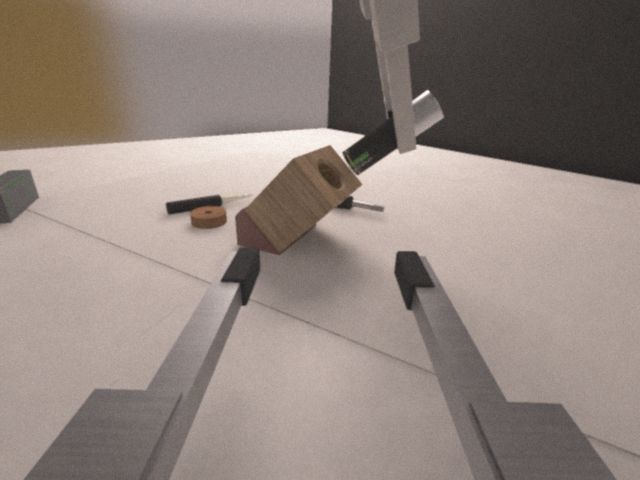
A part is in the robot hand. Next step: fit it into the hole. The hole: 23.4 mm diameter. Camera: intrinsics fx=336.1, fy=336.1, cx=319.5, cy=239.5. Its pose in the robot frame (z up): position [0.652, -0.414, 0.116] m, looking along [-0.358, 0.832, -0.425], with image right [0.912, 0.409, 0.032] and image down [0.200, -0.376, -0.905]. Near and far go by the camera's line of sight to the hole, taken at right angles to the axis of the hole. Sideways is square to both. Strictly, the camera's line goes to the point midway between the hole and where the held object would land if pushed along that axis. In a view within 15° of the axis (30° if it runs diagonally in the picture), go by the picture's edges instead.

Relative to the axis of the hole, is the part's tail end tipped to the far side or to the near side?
far side

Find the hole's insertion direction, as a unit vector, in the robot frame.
[-0.69, 0.00, -0.72]

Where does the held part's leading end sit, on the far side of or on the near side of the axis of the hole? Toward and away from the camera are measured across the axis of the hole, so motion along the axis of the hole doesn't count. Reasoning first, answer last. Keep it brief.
Leading end at [349, 163], hole at [331, 174]
Gap along the axis ≈ 7.8 mm
Pushed straight in, it lands at [342, 170]
Its miss has a component of 10.8 px to the far side
Scale that way ≈ 0.57 px/mm
Offset = 10.8 / 0.57 = 18.9 mm
Answer: far side

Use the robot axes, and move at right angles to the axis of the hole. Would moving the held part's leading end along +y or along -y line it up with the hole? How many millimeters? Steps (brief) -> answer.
Move toward the bottom of the picture ≈ -3.5 mm, along [0.72, 0.09, -0.69]
Move to the far side ≈ -19.0 mm, along [-0.07, 1.00, 0.06]
y: -3.5 × 0.09 + -19.0 × 1.0 = -19.3 mm
Answer: 19.3 mm -y

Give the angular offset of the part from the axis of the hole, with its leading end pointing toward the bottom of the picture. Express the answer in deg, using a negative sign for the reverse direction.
-7

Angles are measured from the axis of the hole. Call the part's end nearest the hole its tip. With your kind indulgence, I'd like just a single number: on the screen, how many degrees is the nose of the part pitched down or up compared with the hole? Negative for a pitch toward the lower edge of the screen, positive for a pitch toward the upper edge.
+7°

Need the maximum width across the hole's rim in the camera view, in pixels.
33

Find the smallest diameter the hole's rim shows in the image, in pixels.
14

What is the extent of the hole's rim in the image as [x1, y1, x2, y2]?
[319, 161, 343, 187]

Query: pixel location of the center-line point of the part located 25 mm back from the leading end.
[378, 143]

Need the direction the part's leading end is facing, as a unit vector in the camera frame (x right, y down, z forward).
[-0.80, 0.50, 0.34]

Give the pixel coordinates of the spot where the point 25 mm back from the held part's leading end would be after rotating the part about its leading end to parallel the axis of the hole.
[374, 141]

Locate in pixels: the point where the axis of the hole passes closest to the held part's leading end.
[339, 167]
